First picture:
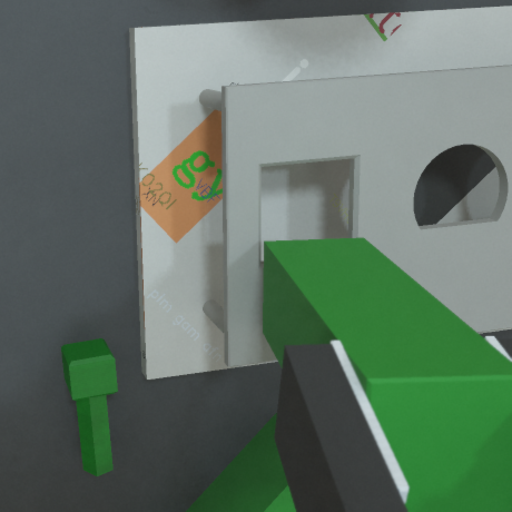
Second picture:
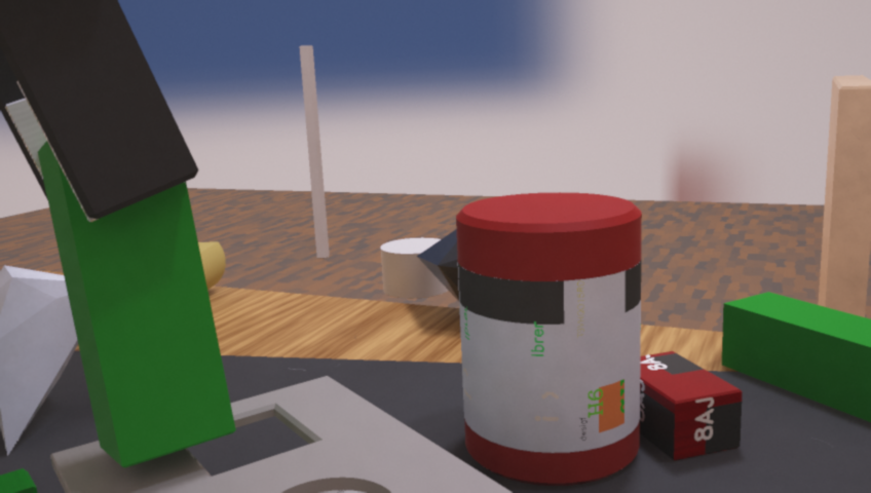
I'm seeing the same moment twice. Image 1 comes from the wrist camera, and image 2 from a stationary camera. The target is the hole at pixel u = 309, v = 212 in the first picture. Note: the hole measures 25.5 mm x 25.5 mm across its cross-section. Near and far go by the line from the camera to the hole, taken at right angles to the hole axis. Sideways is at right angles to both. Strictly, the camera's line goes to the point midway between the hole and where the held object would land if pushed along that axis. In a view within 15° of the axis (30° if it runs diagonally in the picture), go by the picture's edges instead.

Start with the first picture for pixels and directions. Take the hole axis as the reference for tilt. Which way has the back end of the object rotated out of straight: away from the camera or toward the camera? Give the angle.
Toward the camera, 9°
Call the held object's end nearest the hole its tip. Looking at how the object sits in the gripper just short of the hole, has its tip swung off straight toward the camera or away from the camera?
Its tip has swung 9° away from the camera.
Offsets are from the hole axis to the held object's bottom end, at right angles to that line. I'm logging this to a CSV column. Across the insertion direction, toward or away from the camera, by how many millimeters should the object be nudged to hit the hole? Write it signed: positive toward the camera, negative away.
8.9
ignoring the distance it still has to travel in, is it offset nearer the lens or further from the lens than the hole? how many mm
further from the lens, 8.9 mm
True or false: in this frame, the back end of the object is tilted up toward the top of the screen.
False
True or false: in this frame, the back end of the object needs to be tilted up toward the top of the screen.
True
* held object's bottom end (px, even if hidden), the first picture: [311, 285]
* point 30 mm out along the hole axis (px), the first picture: [378, 245]
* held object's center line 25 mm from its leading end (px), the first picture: [345, 326]
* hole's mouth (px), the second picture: [245, 436]
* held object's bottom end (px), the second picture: [167, 441]
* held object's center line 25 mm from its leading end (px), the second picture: [145, 335]
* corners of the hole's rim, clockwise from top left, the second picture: [176, 433], [273, 405], [317, 439], [212, 473]
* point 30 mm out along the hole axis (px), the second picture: [232, 318]
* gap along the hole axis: 0.0041 m
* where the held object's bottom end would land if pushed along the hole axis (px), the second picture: [169, 457]
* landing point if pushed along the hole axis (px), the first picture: [303, 279]
